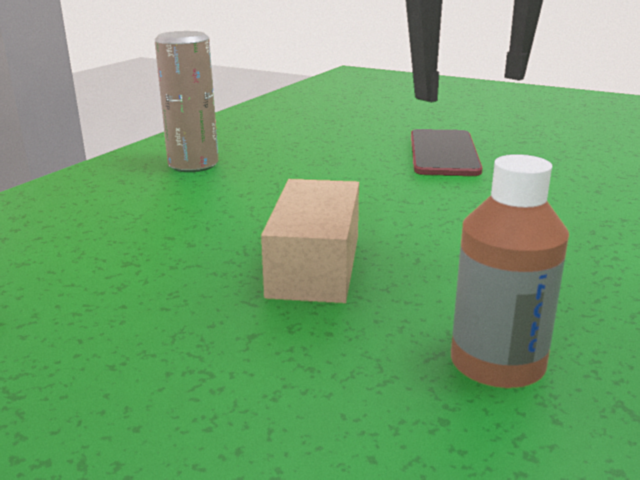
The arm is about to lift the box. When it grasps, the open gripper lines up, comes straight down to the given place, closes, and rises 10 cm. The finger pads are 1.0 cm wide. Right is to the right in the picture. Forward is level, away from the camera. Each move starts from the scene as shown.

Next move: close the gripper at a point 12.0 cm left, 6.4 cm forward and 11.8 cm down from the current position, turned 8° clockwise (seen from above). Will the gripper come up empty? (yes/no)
yes

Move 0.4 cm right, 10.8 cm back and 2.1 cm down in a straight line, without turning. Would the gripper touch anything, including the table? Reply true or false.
false

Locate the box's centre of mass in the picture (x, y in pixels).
(314, 235)
